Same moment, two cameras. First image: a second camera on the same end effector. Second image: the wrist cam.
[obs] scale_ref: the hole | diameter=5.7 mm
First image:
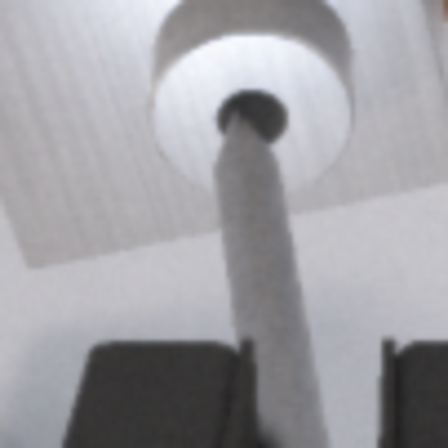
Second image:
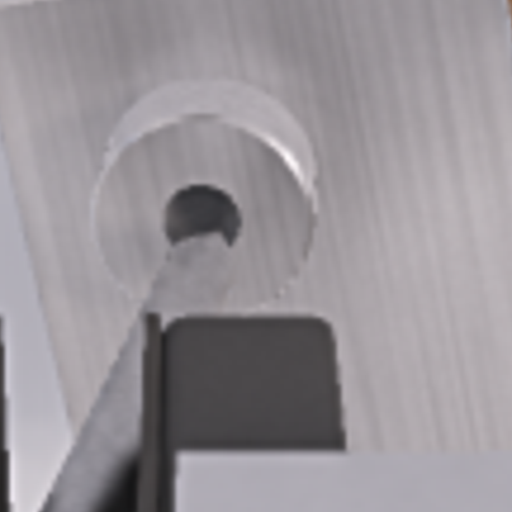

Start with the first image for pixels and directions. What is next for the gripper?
Tilt the held pin's tail end 6° left, pivoting on its tip. Shift the held pin 1.2 mm right and 0.7 mm farther from the camera. Then slide it straight in.
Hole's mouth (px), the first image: (252, 119)
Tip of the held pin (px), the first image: (237, 112)
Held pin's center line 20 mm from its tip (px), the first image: (263, 280)
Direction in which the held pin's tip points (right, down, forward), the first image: [-0.17, -0.54, 0.82]
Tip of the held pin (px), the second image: (217, 232)
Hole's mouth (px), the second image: (201, 221)
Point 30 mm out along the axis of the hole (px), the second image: (168, 414)
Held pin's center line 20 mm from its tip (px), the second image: (165, 346)
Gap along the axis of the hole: 0.2 mm
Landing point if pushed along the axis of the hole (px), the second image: (217, 231)
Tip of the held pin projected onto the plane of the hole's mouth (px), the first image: (237, 111)

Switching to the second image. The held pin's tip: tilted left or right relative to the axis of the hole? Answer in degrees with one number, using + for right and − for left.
6

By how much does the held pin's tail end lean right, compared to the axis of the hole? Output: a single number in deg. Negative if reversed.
-6
